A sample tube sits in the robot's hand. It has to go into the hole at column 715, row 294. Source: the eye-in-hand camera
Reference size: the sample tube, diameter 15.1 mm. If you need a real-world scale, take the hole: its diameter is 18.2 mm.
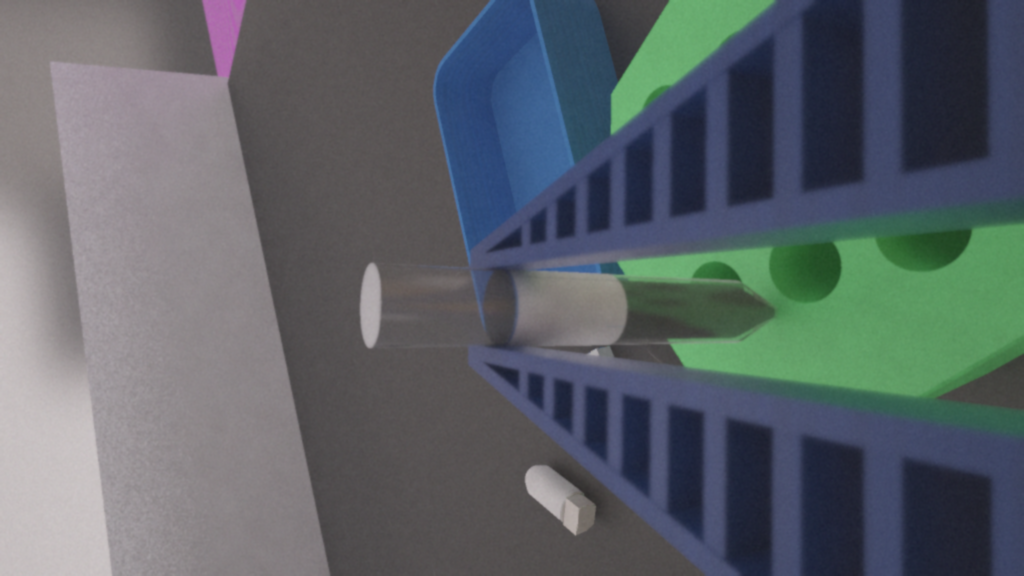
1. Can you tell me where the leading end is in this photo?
[772, 312]
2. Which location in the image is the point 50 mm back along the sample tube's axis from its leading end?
[608, 309]
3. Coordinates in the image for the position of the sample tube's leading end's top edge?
[771, 304]
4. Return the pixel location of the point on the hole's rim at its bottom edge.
[722, 326]
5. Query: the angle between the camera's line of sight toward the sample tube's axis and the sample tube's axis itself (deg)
40.7°
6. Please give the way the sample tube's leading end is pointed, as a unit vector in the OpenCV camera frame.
[0.89, 0.03, 0.45]
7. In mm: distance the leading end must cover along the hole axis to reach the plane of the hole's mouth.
0.5 mm
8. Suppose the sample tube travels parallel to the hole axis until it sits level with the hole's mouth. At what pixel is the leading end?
[773, 312]
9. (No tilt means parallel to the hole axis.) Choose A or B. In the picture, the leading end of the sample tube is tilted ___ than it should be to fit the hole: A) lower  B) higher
A
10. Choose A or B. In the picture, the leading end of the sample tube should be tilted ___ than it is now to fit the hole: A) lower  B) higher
B
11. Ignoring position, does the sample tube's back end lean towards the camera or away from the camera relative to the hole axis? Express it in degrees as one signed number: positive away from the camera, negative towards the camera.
7.2
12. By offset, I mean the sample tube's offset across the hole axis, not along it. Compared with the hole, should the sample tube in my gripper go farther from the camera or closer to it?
It should go farther from the camera.
